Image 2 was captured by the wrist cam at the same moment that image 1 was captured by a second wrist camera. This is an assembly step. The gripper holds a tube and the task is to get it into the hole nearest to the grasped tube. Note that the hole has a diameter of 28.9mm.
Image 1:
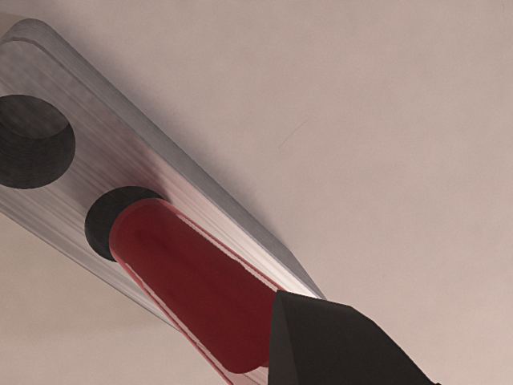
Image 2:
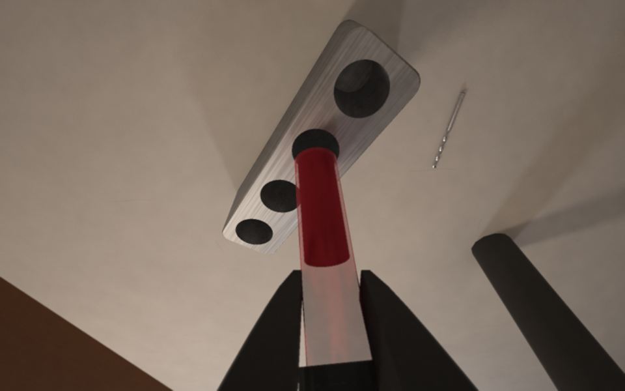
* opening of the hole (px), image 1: [130, 225]
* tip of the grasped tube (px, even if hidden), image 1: [144, 232]
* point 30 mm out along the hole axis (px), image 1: [140, 274]
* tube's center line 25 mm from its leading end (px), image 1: [182, 266]
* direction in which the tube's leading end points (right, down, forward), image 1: [-0.60, -0.33, 0.73]
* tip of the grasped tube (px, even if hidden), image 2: [315, 161]
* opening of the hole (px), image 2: [315, 151]
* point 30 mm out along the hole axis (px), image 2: [316, 179]
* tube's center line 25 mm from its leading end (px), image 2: [319, 195]
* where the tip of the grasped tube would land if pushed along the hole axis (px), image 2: [315, 158]
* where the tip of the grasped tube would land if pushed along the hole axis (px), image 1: [143, 227]

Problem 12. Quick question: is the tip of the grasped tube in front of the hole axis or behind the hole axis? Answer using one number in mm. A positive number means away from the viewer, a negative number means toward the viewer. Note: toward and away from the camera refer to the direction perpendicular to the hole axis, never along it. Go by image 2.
4.4

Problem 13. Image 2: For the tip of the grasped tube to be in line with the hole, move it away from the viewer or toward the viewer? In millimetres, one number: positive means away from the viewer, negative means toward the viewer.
-4.4

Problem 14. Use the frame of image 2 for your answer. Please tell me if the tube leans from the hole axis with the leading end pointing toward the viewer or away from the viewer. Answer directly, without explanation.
toward

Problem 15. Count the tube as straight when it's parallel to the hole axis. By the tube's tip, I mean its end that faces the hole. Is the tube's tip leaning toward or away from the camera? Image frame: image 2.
It's leaning toward the camera.

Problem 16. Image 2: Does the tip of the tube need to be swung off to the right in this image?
Yes.

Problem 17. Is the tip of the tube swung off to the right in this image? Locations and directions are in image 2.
No.

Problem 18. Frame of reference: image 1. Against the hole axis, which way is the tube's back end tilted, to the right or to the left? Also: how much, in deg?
right, 18°

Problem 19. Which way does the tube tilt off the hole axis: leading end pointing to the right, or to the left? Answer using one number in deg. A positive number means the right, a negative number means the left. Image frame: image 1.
-18
